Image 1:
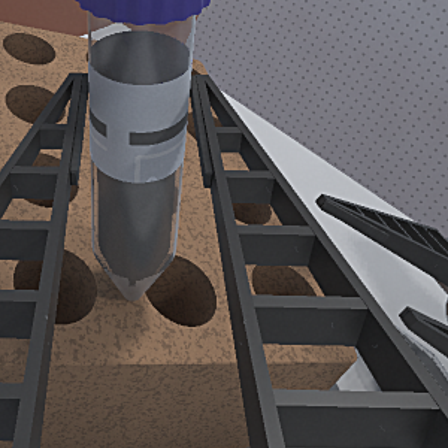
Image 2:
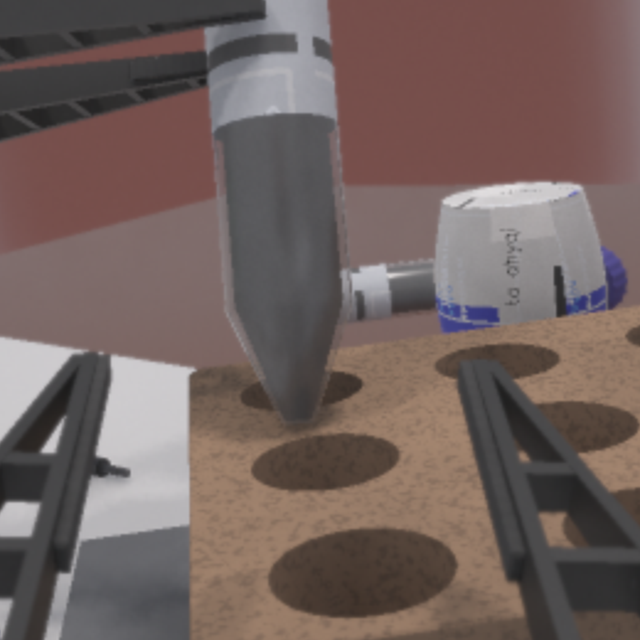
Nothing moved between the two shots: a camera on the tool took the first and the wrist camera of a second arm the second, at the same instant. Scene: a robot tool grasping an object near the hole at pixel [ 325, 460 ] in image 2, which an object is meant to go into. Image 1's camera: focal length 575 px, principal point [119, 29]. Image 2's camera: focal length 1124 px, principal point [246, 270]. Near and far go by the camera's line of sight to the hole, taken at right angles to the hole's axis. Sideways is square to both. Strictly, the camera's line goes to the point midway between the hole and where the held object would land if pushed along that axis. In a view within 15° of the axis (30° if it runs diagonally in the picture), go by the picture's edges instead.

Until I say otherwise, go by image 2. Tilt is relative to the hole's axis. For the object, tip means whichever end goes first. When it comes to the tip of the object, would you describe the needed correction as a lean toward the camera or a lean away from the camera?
Away

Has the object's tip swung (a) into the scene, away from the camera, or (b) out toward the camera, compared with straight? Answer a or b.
b

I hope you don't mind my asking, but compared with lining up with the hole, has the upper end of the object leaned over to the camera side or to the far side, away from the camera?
Far side

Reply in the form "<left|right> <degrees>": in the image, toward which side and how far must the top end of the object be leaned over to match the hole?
left 2.7

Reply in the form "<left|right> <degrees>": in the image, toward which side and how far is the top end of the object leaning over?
right 2.7

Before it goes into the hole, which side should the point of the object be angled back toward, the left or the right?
It should be angled back toward the right.

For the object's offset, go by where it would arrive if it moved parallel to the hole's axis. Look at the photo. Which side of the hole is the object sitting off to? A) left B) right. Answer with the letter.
A

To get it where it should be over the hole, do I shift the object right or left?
right

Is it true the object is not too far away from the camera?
No
